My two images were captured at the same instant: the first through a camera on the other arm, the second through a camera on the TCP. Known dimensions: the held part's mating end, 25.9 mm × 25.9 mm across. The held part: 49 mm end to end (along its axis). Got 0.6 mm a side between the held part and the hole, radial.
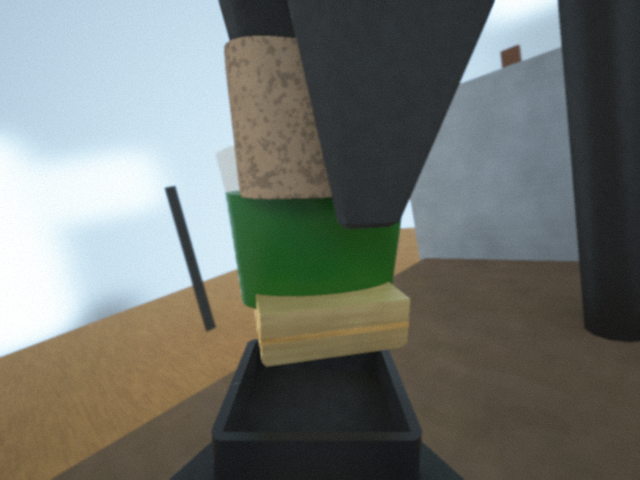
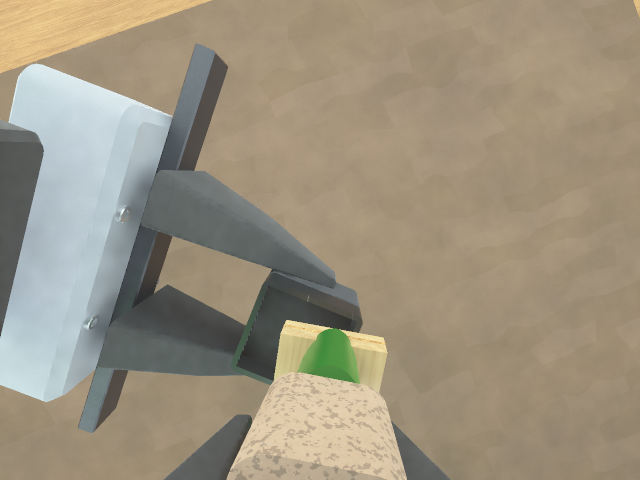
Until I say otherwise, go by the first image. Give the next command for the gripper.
Swing the held part's tail end 3 degrees away from the viewer, pivoting on its tip. Roll it 14 degrees clockwise, as seen from its tail end. Move the held part 1 mm to the left and 10 mm toward the viewer. Then slide it straight in.
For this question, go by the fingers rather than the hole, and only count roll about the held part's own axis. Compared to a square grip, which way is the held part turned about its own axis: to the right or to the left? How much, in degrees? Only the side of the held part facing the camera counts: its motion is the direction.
7 degrees left
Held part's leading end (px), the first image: (319, 324)
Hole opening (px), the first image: (316, 377)
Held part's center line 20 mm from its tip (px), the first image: (319, 230)
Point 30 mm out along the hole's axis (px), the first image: (316, 212)
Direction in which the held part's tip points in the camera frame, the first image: [0.00, 0.97, 0.24]
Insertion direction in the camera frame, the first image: [0.00, 0.98, 0.20]
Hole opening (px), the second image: (295, 344)
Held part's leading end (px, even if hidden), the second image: (327, 370)
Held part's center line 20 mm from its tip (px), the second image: (322, 419)
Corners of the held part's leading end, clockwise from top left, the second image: (289, 320), (380, 337), (363, 418), (277, 401)
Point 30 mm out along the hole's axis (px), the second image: (280, 415)
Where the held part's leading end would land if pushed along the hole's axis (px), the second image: (327, 359)
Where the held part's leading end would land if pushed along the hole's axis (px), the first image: (319, 349)
